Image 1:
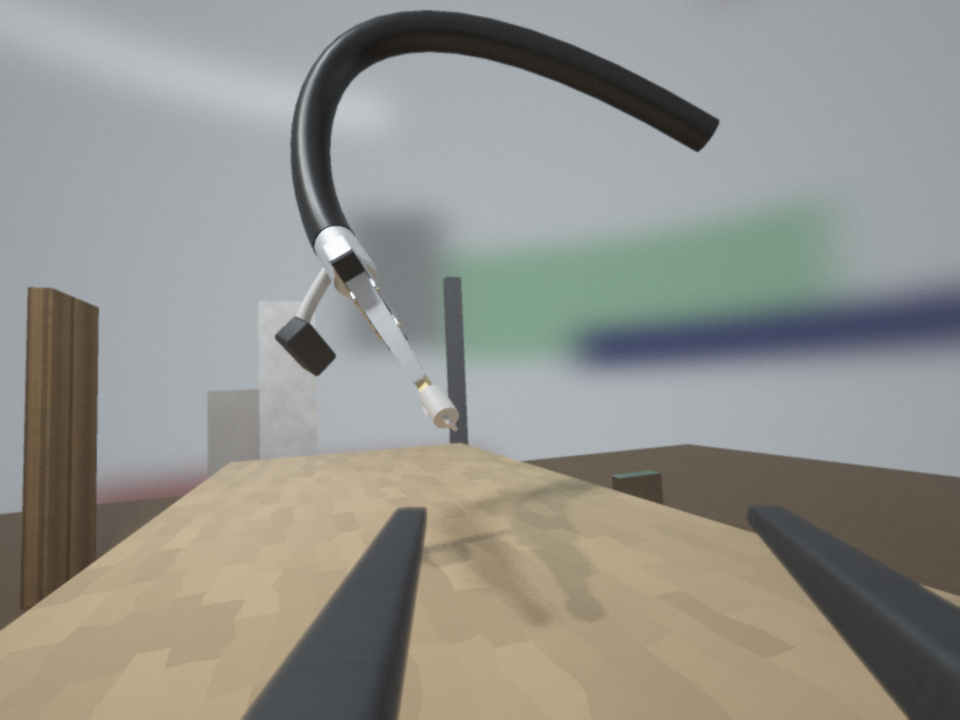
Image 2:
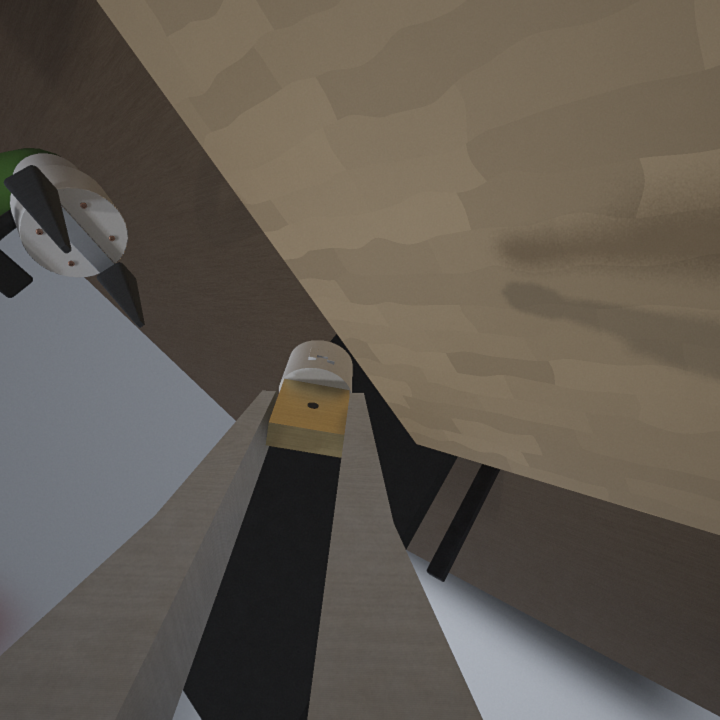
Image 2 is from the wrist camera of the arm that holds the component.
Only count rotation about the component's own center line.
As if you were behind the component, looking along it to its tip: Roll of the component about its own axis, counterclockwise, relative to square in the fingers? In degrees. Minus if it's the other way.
-11
